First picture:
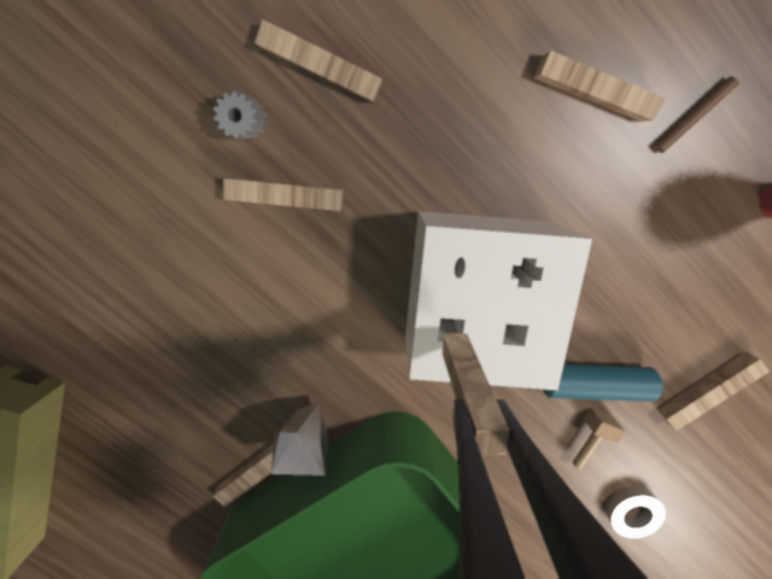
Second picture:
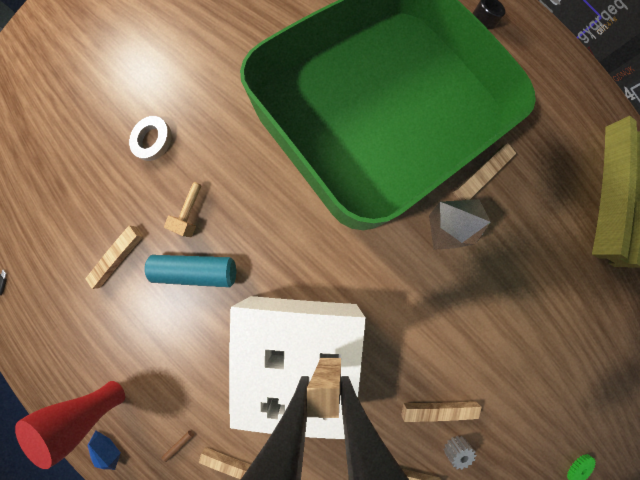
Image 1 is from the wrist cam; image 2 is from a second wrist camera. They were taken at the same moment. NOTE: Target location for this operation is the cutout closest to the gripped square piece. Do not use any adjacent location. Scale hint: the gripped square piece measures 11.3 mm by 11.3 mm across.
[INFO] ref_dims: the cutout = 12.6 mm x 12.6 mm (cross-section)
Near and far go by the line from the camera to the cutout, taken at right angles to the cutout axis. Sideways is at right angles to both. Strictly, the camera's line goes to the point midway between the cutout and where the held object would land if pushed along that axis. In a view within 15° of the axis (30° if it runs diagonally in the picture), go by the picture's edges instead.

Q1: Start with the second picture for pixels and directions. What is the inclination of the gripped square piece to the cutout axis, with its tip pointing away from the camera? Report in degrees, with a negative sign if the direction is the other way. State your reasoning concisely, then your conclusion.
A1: If it were straight, the gripped square piece would be seen about 19° from end-on
It's seen about 12° from end-on
Its rear end leans 19 - 12 = 7° toward the camera, so its tip points away from the camera
Answer: +7

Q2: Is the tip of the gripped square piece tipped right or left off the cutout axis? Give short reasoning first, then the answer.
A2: Tip at (330, 368)
50 mm back along its center line: (325, 392)
If it were straight, that would be at (332, 408)
The difference has a component of 6.7 px left
At about 2.53 px/mm, that's 6.7 / 2.53 = 2.6 mm
Its rear end leans asin(2.6 / 50) = 3° that way, so its tip points right
Answer: Right

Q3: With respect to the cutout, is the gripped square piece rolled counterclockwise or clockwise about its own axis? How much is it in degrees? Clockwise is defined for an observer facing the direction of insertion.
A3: Counterclockwise, 4 degrees

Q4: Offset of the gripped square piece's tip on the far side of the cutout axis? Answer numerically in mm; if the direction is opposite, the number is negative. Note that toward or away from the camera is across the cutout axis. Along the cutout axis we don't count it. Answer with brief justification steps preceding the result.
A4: The second picture: tip at (330, 368), cutout at (329, 363)
The first picture: tip at (454, 343), cutout at (451, 330)
Let g be the gap along the axis, d the offset away from the second picture's camera, and s the offset to the right in the second picture
s ≈ 0.3 mm
In the second picture it looks 2.3 mm out along the axis: 0.32 g + 0.95 d = 2.3
In the first picture it looks 6.5 mm out along the axis: 0.41 g - 0.87 d - 0.29 s = 6.5
Solving: g = 12.4 mm, d = -1.7 mm
Answer: -1.7

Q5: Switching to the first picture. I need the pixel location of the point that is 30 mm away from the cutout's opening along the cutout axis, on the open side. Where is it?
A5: (461, 356)

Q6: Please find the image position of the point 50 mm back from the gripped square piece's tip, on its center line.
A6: (480, 415)

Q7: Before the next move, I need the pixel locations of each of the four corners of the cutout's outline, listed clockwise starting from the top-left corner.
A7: (440, 317), (465, 319), (462, 342), (437, 340)

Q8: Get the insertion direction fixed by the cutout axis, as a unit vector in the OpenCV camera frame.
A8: [0.02, -0.31, 0.95]

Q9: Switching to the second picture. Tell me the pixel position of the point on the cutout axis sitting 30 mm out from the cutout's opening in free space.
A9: (330, 383)

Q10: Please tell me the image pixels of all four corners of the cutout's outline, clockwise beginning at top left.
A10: (319, 353), (341, 354), (340, 374), (318, 373)

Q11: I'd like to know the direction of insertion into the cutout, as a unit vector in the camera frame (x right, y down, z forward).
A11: [0.00, 0.02, 1.00]

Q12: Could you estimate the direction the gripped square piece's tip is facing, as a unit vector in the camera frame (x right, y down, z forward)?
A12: [0.06, 0.16, 0.99]

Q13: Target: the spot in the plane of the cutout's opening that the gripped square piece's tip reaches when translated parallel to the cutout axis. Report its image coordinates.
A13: (330, 361)

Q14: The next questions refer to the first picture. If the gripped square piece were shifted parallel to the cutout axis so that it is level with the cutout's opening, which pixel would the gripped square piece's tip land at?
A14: (450, 333)

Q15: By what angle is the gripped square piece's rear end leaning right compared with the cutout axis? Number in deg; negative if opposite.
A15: 0
